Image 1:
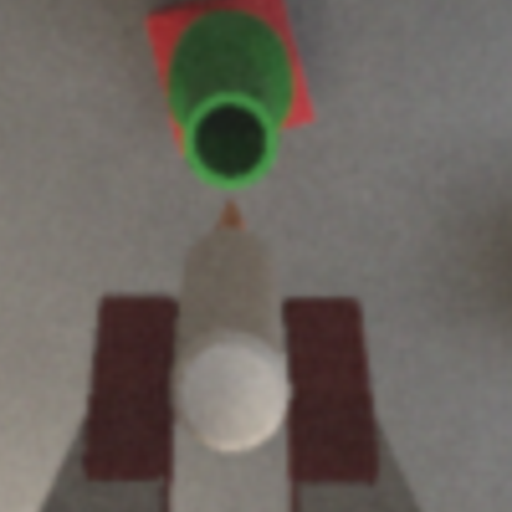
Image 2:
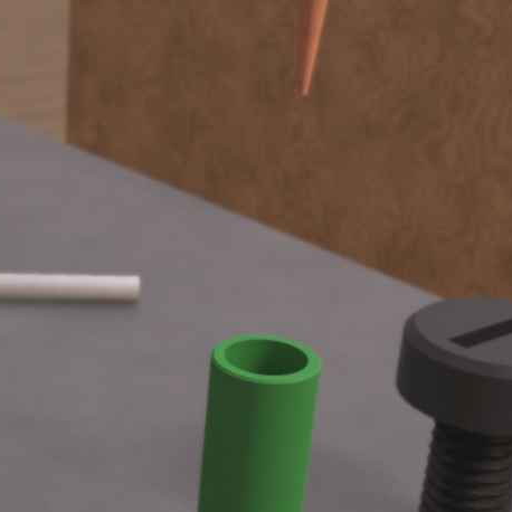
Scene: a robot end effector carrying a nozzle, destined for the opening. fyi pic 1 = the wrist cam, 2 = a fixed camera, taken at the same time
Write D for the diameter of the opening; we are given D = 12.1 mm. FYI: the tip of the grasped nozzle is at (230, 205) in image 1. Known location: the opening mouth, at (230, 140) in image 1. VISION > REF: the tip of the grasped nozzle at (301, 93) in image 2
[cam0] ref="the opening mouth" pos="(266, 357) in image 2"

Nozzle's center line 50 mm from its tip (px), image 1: (229, 325)
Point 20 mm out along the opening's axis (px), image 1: (230, 168)
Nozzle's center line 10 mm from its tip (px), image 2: (309, 16)
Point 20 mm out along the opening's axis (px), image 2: (280, 225)
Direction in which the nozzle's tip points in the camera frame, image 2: [-0.03, 0.88, 0.47]
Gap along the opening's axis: 38.5 mm
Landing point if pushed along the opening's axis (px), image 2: (272, 357)
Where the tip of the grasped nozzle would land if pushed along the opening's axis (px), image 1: (230, 146)
